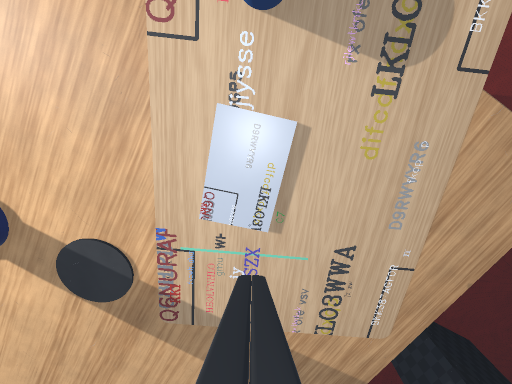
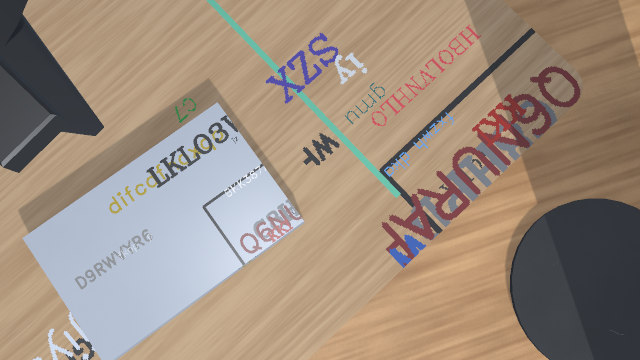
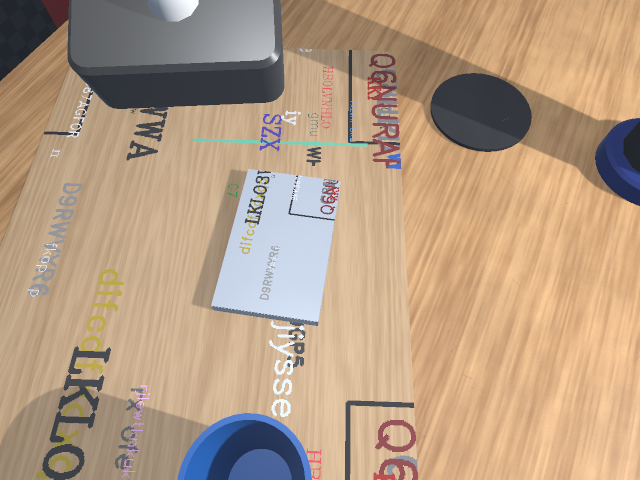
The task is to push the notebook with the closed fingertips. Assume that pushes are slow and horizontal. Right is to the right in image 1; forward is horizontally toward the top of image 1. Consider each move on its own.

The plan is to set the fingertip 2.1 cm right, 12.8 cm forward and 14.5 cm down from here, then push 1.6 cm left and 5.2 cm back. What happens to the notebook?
It slides along with almost no turn.

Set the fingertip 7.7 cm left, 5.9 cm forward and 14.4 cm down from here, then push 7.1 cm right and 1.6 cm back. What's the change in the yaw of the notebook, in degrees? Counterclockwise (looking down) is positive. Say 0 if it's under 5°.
-24

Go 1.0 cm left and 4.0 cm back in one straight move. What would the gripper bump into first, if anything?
Nothing

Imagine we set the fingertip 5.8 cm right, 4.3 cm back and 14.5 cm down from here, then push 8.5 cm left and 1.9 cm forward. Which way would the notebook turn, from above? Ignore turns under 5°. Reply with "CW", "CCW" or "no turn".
CW

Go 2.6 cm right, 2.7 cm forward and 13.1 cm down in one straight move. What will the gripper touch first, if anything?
Nothing

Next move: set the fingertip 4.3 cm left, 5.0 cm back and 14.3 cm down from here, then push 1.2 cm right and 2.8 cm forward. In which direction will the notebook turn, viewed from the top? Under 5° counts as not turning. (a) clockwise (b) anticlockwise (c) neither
c

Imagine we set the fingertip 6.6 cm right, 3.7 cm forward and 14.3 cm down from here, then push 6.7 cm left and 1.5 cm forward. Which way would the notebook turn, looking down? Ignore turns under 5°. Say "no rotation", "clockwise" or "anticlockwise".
anticlockwise

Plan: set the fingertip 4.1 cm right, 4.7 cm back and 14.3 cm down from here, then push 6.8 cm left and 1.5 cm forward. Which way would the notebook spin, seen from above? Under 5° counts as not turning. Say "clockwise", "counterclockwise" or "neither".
clockwise

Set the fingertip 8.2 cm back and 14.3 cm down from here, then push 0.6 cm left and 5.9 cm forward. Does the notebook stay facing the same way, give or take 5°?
Yes

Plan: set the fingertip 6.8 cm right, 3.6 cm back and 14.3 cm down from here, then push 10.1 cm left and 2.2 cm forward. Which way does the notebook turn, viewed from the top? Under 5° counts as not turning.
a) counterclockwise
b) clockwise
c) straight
b

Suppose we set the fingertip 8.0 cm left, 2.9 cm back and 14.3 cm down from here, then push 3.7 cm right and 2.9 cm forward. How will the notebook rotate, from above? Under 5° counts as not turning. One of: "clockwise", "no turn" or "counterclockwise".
counterclockwise

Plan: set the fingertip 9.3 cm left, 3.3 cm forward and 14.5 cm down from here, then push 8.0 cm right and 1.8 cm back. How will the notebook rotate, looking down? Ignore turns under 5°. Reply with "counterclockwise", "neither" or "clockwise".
counterclockwise

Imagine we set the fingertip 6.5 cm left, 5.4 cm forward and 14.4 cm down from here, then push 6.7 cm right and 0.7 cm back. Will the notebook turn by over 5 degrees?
Yes.

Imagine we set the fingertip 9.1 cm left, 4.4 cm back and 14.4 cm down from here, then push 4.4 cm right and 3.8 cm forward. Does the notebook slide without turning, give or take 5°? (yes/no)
no
